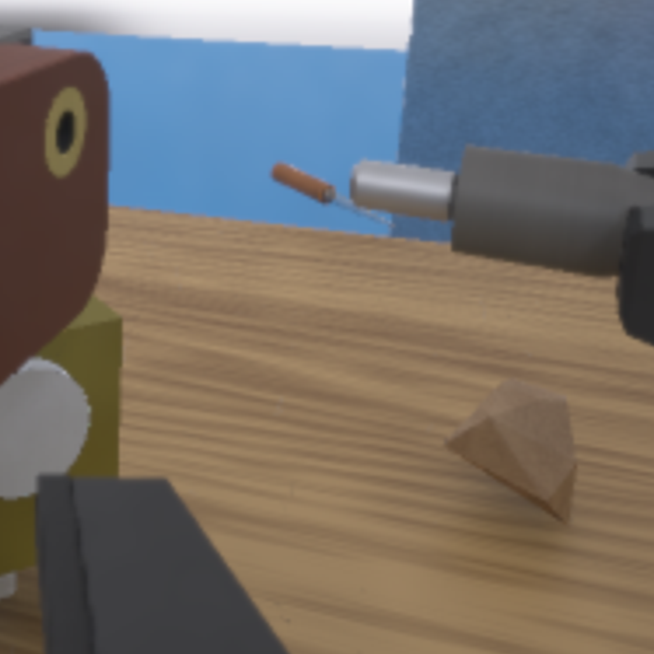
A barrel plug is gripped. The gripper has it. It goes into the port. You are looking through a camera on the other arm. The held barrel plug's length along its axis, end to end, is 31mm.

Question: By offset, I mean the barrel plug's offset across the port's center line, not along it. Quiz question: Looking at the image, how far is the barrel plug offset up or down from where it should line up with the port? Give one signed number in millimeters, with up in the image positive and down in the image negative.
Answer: -1 mm
